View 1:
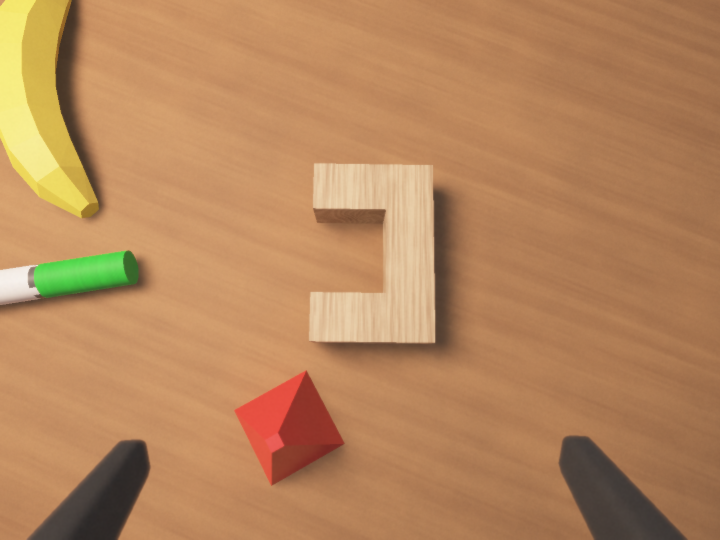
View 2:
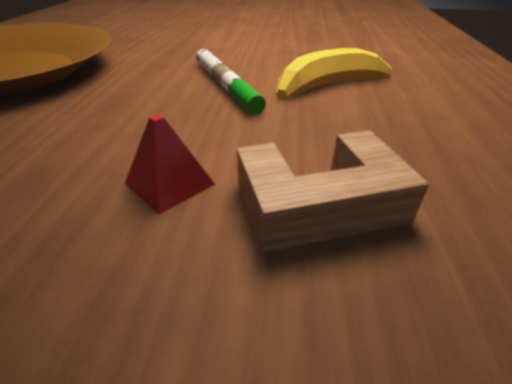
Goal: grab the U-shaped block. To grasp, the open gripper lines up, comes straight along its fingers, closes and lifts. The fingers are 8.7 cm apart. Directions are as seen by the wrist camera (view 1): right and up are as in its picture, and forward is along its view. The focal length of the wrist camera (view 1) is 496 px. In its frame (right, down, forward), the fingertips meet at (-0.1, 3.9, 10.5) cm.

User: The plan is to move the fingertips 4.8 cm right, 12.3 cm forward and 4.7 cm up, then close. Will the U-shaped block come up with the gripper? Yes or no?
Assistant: Yes
